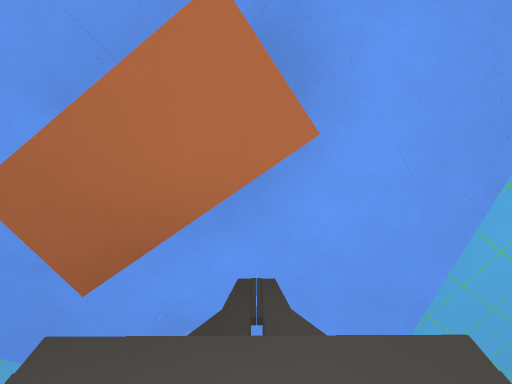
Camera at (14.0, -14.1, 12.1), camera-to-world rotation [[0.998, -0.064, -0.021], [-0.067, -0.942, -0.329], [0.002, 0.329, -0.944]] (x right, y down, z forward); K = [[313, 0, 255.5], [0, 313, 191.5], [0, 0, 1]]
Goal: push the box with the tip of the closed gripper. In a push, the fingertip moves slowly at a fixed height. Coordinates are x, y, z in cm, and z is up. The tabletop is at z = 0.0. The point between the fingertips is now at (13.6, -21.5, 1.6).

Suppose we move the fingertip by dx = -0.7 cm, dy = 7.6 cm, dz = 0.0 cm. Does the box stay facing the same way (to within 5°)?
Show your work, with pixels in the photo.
The push goes from (256, 281) to (219, 76).
In the photo, it goes mostly up.
The center of mass is at (168, 143). Projected to the push's height, it's at (176, 138).
The push's line passes right of the center of mass.
Pushing up, right of the center of mass, turns it counterclockwise.
Answer: No
